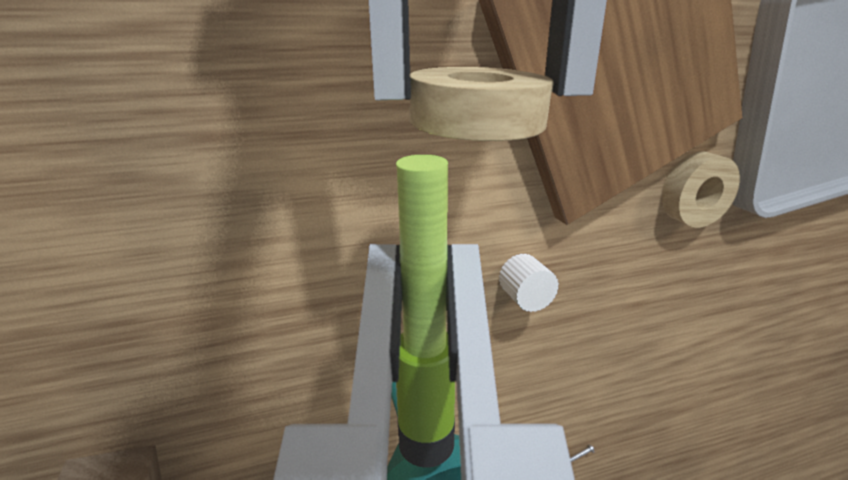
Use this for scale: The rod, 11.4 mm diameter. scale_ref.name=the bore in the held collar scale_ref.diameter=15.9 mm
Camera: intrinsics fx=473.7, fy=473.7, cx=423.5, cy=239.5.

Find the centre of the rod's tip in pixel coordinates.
(422,162)

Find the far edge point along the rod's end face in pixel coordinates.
(423,154)

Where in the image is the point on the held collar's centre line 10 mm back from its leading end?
(480,81)

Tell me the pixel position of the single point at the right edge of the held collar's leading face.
(544,125)

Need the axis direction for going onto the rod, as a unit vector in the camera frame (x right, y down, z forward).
[0.01, 0.89, 0.46]

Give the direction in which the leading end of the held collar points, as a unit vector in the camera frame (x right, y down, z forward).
[-0.03, 0.89, 0.46]

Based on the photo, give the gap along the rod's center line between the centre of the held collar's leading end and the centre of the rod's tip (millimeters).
4

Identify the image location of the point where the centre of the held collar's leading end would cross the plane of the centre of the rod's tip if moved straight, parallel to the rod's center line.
(476,140)

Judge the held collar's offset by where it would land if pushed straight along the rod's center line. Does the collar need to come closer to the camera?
Yes.

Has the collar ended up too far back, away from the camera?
Yes

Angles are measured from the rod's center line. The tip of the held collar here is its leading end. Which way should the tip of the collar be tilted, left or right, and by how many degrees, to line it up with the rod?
Right, 2 degrees

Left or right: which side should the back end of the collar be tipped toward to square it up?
Left

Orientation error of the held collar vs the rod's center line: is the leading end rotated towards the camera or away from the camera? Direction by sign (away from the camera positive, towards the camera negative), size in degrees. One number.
0

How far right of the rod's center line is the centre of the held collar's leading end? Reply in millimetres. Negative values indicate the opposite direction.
13
